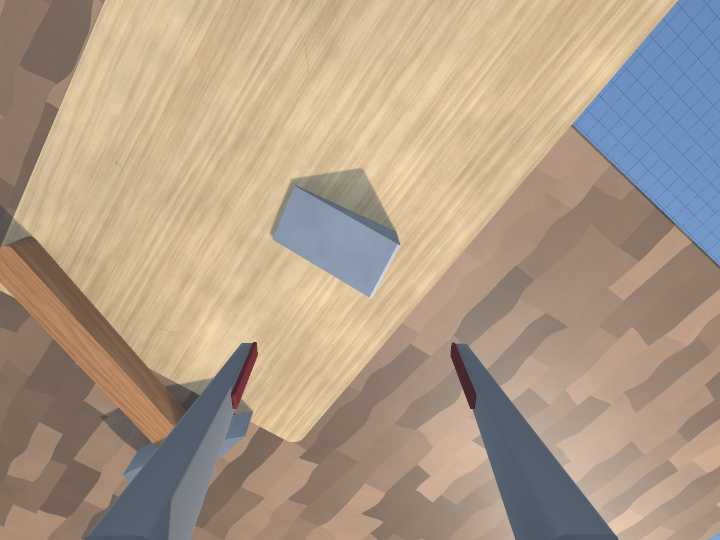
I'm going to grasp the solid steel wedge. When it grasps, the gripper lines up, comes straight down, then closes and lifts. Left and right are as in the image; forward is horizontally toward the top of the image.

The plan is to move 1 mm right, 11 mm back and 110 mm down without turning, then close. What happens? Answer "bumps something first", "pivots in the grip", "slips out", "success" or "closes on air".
slips out
